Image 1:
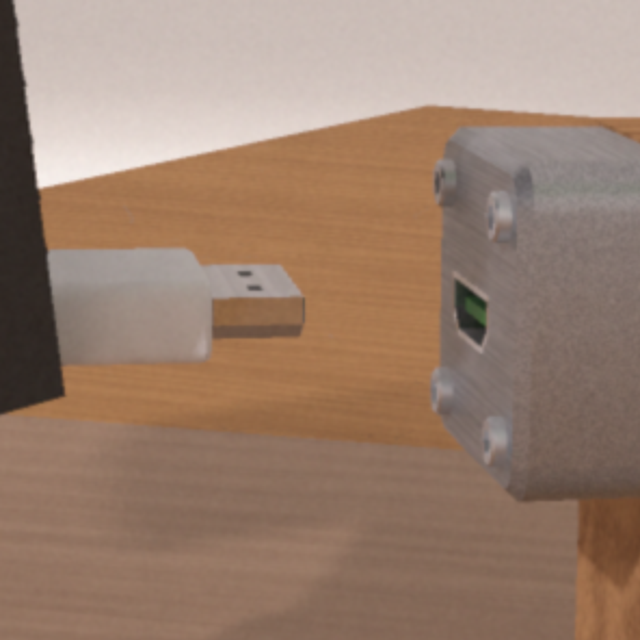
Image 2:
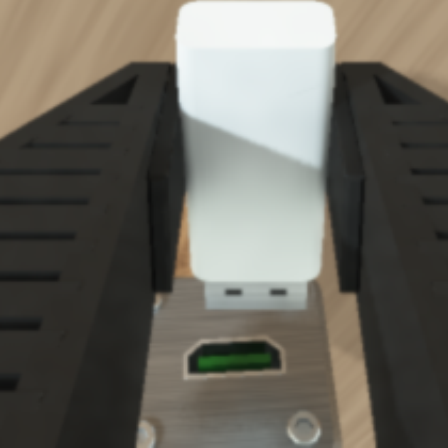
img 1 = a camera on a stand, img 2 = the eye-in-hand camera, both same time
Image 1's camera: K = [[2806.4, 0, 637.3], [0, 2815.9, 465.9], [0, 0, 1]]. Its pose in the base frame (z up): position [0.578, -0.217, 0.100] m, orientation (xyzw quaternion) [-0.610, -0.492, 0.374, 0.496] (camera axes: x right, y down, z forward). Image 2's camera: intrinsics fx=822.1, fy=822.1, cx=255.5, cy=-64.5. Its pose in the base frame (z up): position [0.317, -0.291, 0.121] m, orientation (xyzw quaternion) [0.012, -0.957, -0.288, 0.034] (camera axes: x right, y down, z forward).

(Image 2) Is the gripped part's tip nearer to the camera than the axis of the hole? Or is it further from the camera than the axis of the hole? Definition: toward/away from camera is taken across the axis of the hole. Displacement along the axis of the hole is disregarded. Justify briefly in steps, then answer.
Image 2: leading end at (256, 295), hole at (234, 356)
Image 1: leading end at (293, 302), hole at (470, 313)
Let g be the gap along the axis, d the offset away from image 2's camera, and s the offset to the right in image 2
s ≈ 3.3 mm
In image 2 it looks 7.6 mm out along the axis: 0.49 g + 0.87 d - 0.02 s = 7.6
In image 1 it looks 17.2 mm out along the axis: 0.98 g + 0.05 d + 0.22 s = 17.2
Solving: g = 16.8 mm, d = -0.7 mm
=> Nearer
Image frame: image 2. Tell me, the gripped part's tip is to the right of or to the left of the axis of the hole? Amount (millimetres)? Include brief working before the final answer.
Leading end at (256, 295), hole at (234, 356)
Gap along the axis ≈ 16.9 mm
Pushed straight in, it lands at (256, 360)
Its miss has a component of 21.6 px to the right
Scale that way ≈ 6.49 px/mm
Offset = 21.6 / 6.49 = 3.3 mm
=> Right, 3.3 mm
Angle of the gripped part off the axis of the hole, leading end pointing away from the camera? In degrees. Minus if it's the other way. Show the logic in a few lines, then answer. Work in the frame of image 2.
If it were straight, the gripped part would be seen about 33° from end-on
It's seen about 33° from end-on
Its tail end leans 33 - 33 = 0°
=> 0
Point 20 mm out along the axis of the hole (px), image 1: (267, 317)
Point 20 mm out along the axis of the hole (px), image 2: (232, 278)
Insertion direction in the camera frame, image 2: [0.00, 0.83, 0.55]
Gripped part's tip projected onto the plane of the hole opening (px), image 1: (463, 299)
